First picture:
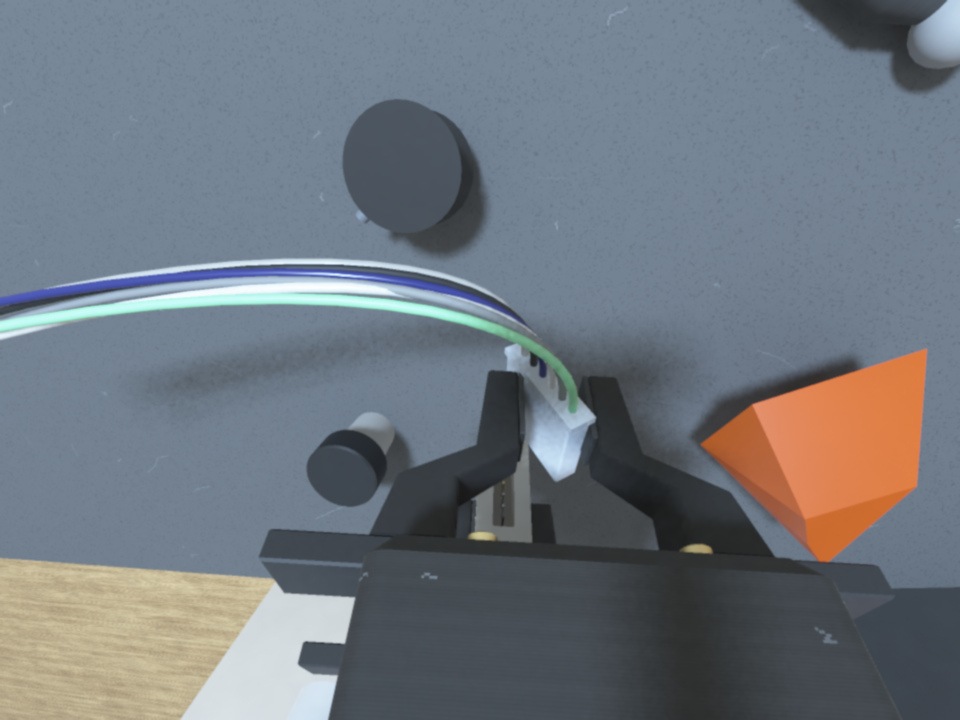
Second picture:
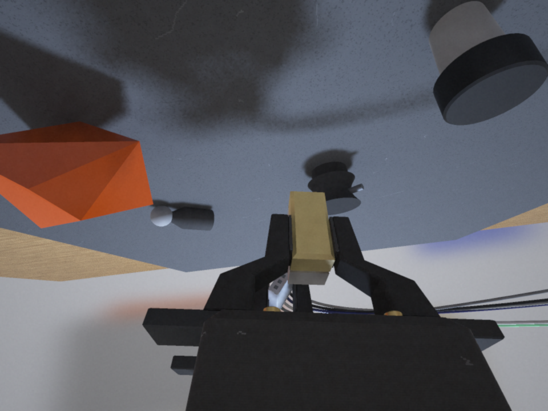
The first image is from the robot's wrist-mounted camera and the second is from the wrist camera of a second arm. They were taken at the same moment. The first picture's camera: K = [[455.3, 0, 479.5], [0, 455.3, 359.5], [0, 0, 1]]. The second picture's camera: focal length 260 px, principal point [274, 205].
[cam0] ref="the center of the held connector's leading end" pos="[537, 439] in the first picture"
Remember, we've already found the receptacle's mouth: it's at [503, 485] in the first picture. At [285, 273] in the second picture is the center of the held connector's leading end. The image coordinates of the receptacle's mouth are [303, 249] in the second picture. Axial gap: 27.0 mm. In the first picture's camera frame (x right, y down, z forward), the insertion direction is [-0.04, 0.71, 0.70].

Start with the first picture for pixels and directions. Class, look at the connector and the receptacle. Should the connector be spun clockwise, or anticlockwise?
clockwise
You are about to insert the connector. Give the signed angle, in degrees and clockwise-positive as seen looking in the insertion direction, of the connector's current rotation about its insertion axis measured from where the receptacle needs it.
-31°
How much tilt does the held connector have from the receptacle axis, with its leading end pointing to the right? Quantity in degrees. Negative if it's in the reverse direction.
+1
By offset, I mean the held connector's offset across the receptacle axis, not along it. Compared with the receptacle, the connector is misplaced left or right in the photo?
Right
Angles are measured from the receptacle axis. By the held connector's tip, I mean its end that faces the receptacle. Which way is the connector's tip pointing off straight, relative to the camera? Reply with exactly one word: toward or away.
away
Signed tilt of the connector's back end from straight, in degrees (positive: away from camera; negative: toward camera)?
-3°
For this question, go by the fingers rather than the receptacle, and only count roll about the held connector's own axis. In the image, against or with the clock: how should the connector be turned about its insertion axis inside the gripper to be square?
with the clock
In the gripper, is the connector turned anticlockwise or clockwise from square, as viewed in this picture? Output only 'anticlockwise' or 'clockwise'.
anticlockwise
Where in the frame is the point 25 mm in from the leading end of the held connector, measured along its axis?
[546, 384]
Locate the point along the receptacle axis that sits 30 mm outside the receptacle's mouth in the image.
[511, 431]
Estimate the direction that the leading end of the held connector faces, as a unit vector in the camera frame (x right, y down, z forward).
[0.00, 0.68, 0.73]
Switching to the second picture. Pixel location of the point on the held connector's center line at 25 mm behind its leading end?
[283, 292]
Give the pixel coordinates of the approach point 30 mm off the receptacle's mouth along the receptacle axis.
[297, 276]
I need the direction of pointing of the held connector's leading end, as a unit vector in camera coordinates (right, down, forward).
[0.01, -0.70, -0.71]
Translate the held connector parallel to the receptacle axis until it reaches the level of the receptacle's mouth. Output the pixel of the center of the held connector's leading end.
[289, 248]
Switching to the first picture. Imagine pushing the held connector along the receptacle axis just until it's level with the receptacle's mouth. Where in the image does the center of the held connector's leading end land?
[526, 487]
